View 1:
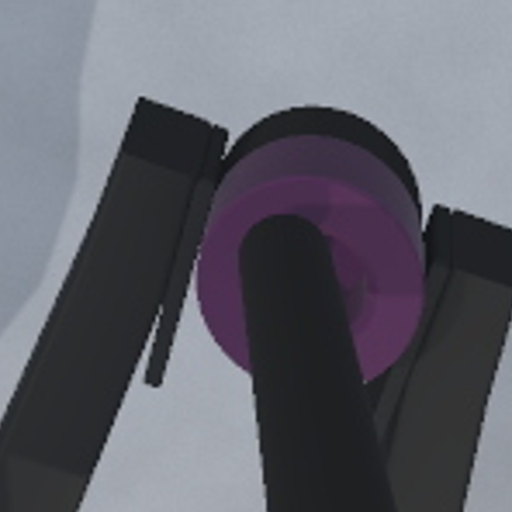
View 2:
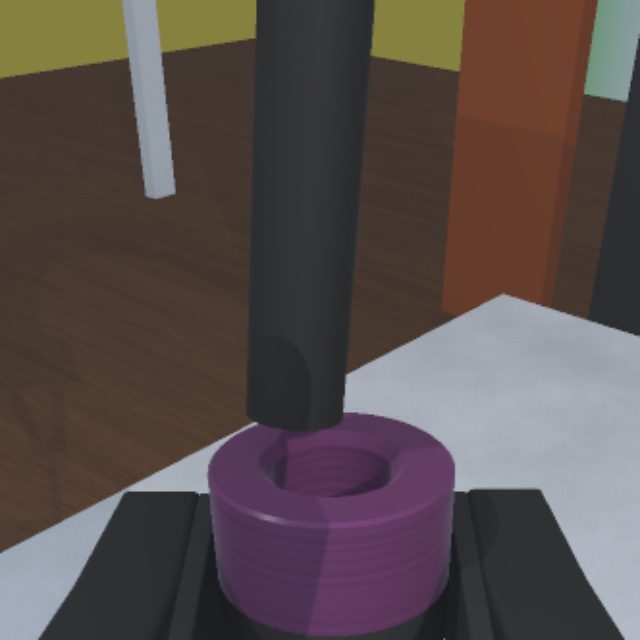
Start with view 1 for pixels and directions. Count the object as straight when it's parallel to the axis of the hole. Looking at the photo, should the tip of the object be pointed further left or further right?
It should be pointed further right.

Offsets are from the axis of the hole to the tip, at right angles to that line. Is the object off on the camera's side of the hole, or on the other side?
the camera's side

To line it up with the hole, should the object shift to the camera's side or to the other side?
the other side

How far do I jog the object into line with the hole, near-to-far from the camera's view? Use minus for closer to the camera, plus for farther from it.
+4.7 mm

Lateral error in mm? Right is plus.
-3.2 mm

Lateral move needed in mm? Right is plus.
3.2 mm

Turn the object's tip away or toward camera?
toward
